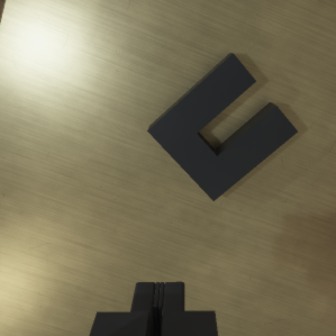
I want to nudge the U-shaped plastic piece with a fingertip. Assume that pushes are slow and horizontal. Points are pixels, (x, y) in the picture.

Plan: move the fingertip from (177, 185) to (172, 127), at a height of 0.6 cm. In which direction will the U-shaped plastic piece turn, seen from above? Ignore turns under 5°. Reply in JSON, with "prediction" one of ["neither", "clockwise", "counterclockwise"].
{"prediction": "clockwise"}
